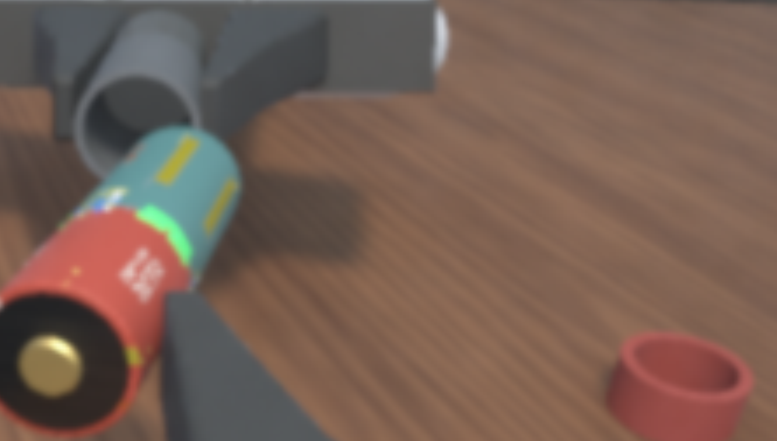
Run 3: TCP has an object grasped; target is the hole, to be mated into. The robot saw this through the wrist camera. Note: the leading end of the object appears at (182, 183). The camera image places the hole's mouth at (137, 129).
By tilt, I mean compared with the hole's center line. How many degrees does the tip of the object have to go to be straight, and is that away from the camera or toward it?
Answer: 2.0°, away from the camera
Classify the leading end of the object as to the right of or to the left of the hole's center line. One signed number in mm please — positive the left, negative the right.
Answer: -9.2
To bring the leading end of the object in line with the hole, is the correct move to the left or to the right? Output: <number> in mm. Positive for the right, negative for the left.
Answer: -9.2
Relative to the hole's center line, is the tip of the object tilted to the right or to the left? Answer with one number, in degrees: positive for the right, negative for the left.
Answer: +9.1
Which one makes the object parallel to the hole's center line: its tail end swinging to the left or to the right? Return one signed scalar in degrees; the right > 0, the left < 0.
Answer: +9.1
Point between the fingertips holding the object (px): (71, 339)
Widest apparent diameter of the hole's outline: 112 px
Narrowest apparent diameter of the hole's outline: 107 px
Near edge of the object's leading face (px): (194, 128)
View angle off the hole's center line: 15.4 degrees
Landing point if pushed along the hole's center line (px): (188, 132)
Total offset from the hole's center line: 9.3 mm
